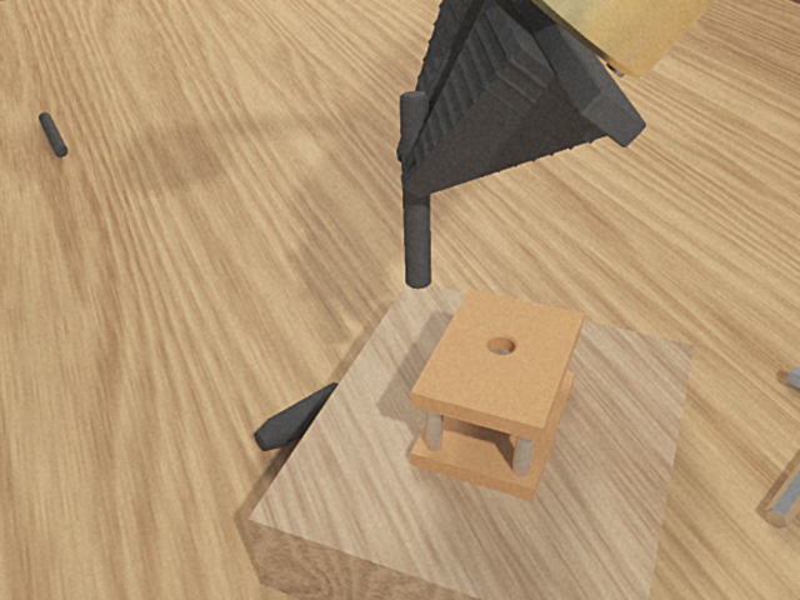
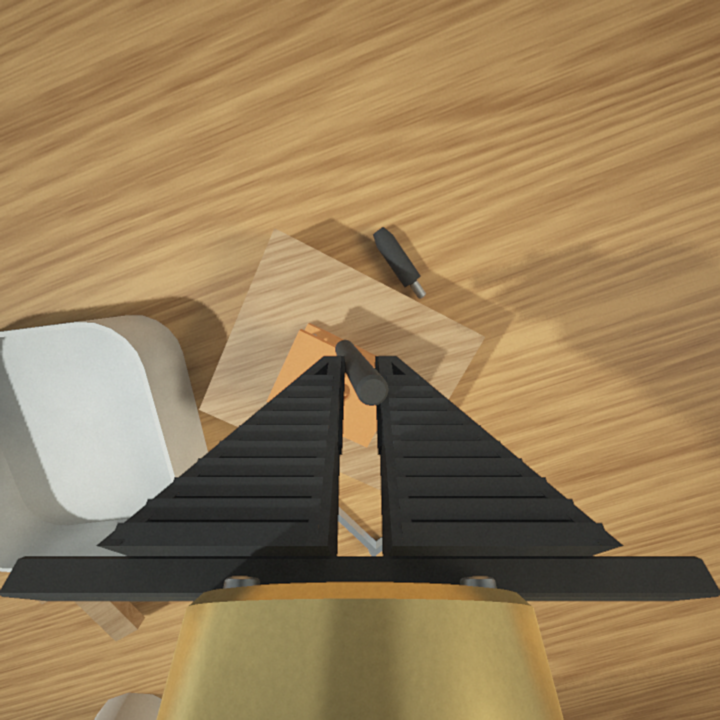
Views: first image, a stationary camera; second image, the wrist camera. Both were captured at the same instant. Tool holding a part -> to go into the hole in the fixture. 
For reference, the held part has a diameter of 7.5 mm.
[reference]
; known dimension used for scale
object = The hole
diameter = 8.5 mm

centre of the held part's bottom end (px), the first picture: x=418, y=284
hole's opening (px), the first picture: x=501, y=344
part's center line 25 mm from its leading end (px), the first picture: x=416, y=201
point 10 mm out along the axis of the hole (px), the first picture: x=503, y=317
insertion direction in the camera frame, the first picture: [0.01, 0.80, 0.60]
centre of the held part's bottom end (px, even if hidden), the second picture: x=344, y=348
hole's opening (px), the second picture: x=341, y=391
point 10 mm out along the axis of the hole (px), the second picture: x=339, y=399
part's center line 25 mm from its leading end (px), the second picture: x=354, y=363
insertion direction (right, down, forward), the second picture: [0.00, -0.23, 0.97]
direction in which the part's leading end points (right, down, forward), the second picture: [-0.17, -0.21, 0.96]
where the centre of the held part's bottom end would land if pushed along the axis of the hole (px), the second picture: x=346, y=339
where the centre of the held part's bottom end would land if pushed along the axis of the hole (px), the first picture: x=418, y=342
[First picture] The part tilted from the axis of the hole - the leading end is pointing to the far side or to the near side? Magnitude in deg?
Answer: 9° to the near side
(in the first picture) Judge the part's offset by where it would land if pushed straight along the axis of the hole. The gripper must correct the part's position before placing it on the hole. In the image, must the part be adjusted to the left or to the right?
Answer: To the right
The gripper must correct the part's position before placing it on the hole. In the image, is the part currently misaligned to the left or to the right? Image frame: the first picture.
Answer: To the left
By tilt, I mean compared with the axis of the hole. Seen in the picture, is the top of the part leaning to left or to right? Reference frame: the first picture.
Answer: left
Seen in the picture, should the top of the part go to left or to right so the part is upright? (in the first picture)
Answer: right
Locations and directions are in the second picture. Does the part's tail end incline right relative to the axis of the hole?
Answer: yes
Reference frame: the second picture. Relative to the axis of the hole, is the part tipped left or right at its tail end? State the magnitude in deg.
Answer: 10° right
